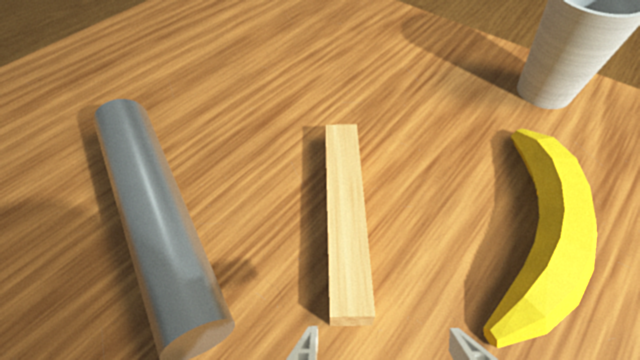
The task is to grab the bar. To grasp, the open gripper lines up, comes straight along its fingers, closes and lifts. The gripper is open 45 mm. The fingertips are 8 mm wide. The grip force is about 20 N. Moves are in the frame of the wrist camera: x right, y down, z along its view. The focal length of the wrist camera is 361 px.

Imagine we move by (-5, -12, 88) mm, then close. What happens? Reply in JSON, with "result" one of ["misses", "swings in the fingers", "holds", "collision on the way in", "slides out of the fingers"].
{"result": "holds"}
